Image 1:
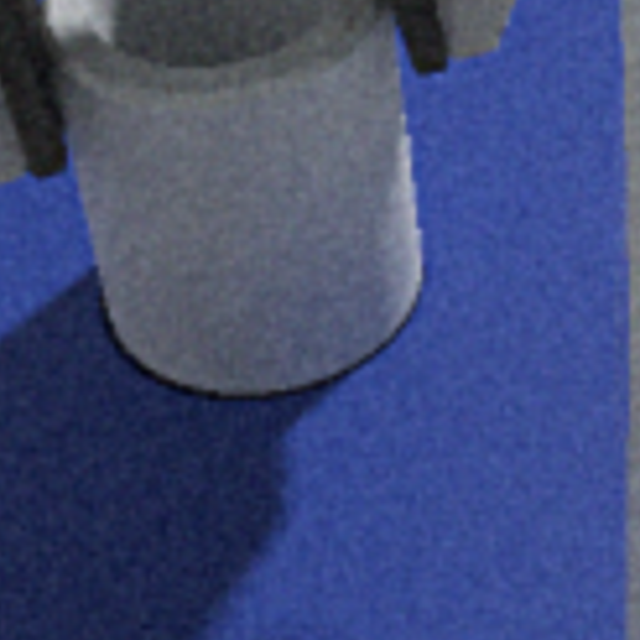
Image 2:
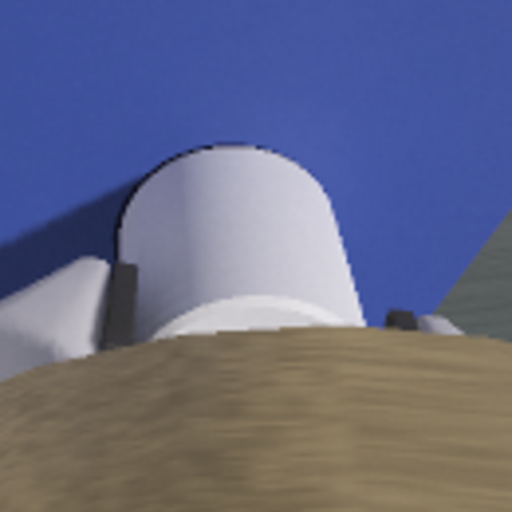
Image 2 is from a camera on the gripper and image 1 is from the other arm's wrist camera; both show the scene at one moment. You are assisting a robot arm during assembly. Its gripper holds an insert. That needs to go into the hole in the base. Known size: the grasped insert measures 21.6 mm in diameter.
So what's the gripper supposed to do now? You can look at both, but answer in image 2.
It's lined up and straight, so slide it straight in.
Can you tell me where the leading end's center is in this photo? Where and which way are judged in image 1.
(264, 277)
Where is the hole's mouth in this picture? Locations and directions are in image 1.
(261, 282)
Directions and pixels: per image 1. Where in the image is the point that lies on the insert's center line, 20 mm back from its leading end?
(224, 48)
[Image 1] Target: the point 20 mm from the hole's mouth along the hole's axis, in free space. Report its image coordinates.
(221, 53)
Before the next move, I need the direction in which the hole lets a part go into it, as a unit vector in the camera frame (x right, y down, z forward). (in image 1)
[0.07, 0.74, 0.67]
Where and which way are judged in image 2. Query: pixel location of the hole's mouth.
(223, 241)
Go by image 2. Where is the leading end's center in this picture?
(227, 241)
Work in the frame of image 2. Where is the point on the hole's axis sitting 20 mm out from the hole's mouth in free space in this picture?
(243, 368)
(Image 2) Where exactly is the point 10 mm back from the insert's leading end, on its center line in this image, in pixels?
(236, 300)
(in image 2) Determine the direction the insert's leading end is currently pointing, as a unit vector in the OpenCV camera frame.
[-0.01, -0.57, 0.82]
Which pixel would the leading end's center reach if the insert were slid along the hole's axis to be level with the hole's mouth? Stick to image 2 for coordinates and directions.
(227, 240)
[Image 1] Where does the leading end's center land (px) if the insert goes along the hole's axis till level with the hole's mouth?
(265, 279)
